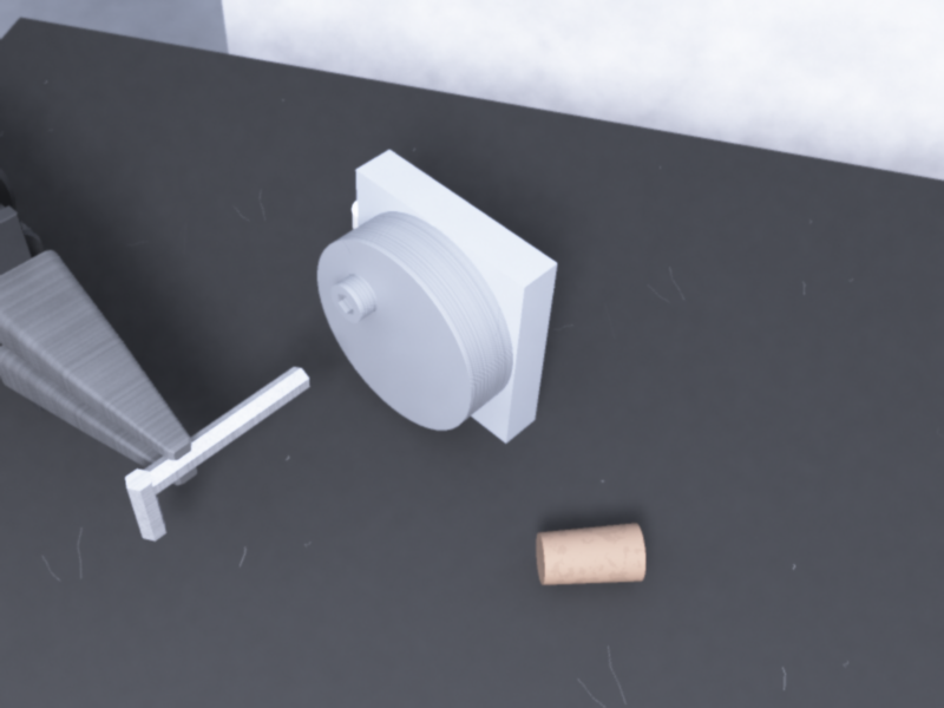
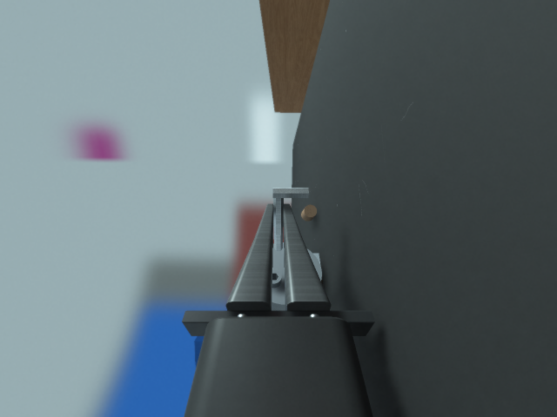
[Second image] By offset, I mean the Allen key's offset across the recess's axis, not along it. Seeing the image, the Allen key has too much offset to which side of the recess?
The right
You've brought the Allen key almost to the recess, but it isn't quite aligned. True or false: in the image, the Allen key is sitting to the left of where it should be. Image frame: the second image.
False
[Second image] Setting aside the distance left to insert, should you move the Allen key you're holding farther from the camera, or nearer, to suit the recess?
Nearer
